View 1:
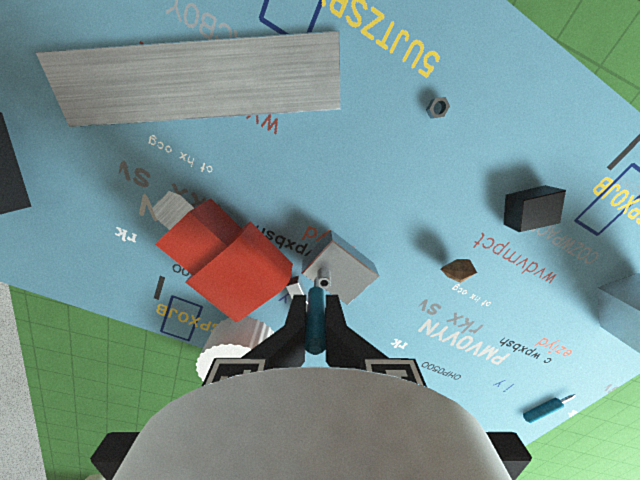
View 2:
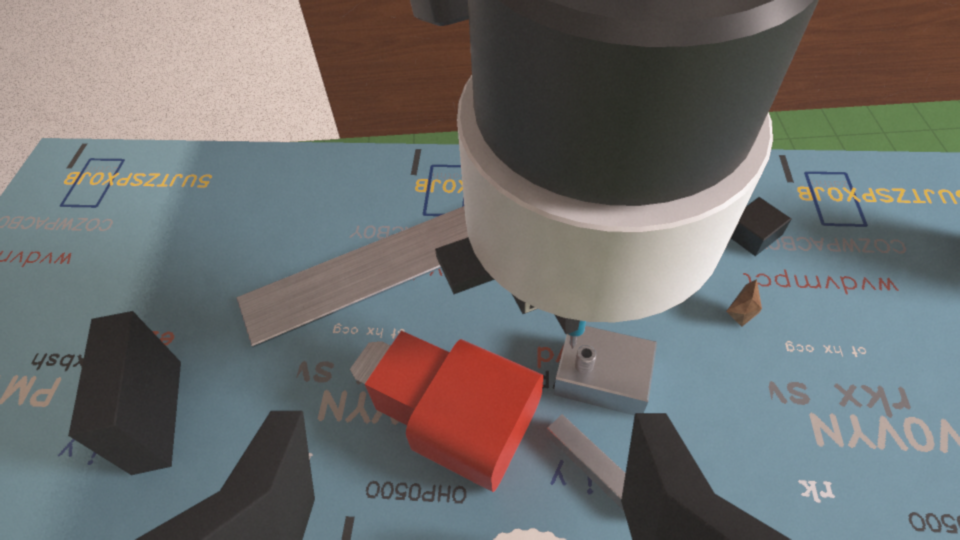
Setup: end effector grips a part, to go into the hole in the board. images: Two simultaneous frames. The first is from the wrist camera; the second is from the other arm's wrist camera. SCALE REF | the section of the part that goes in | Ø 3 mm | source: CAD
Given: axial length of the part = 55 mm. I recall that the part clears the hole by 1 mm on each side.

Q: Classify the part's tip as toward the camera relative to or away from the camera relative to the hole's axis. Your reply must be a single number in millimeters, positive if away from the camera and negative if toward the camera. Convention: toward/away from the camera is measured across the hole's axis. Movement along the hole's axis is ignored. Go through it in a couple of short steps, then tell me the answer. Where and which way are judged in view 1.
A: View 1: tip at (316, 276), hole at (324, 283)
View 2: tip at (572, 348), hole at (586, 353)
Let g be the gap along the axis, d the offset away from view 1's camera, and s the offset to the right in view 1
s ≈ -4.6 mm
In view 1 it looks -3.9 mm out along the axis: 0.57 g + 0.82 d + 0.02 s = -3.9
In view 2 it looks 0.7 mm out along the axis: 0.49 g - 0.67 d + 0.56 s = 0.7
Solving: g = 0.2 mm, d = -4.8 mm
Answer: -4.8
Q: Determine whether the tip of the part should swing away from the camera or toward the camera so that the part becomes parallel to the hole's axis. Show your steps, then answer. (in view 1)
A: If it were straight, the part would be seen about 33° from end-on
It's seen about 31° from end-on
Its tail end leans 33 - 31 = 2° toward the camera, so its tip points away from the camera
Answer: toward
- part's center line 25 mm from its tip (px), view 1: (316, 302)
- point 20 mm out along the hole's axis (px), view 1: (325, 304)
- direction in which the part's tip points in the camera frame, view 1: [0.00, -0.37, 0.93]
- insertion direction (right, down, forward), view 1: [-0.01, -0.41, 0.91]
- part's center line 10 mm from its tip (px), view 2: (573, 336)
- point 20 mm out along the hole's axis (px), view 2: (591, 330)
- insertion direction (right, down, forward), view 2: [0.04, 0.59, 0.81]
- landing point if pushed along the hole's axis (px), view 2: (572, 348)
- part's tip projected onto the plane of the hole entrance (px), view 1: (316, 276)
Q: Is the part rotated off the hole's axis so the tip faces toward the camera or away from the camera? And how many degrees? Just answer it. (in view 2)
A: 2 degrees toward
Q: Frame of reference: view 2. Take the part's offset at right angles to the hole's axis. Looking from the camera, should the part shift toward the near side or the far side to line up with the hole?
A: Near side
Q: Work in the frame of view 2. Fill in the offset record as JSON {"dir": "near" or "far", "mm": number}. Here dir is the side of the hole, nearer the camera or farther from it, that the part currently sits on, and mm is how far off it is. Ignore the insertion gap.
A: {"dir": "far", "mm": 0.8}
